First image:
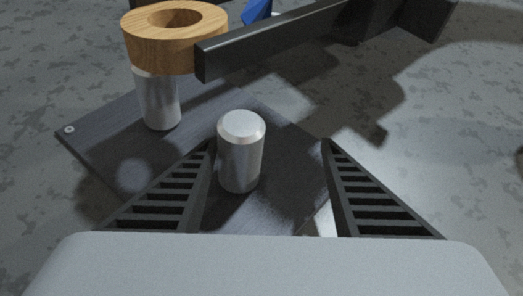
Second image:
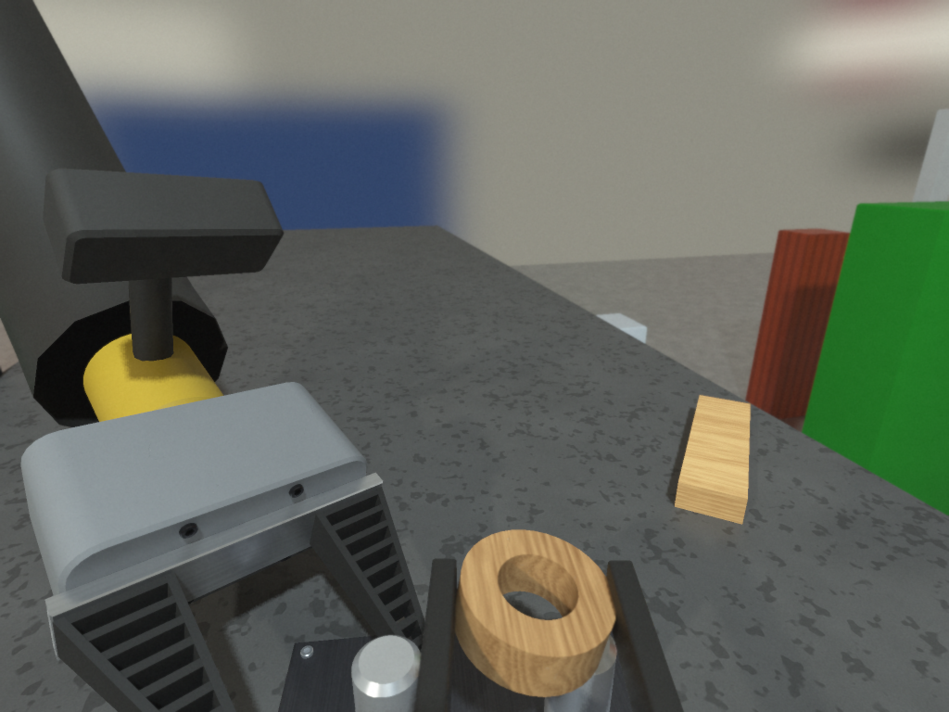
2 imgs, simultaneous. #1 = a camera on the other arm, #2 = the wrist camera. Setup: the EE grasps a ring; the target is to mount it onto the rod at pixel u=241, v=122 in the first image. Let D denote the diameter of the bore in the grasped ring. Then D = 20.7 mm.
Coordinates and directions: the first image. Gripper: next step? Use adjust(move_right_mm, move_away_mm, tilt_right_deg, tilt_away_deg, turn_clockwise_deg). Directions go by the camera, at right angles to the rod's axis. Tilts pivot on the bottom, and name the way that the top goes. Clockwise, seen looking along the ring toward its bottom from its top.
adjust(22.7, -29.7, 3, -9, 0)
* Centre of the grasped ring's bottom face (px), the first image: (180, 51)
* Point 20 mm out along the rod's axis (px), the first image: (243, 80)
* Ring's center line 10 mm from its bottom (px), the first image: (176, 26)
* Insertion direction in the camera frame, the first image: [-0.08, 0.65, 0.76]
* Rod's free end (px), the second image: (386, 658)
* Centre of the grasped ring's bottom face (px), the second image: (527, 623)
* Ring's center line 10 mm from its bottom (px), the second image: (535, 595)
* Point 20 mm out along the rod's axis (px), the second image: (382, 600)
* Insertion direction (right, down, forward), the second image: [0.00, 0.94, 0.35]
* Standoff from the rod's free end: 11.5 mm
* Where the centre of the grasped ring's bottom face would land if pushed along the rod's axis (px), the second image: (526, 655)
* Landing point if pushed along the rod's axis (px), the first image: (182, 74)

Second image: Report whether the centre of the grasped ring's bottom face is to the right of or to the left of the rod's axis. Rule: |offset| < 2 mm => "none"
Right

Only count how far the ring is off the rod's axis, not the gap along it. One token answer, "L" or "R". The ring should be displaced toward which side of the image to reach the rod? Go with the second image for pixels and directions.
L
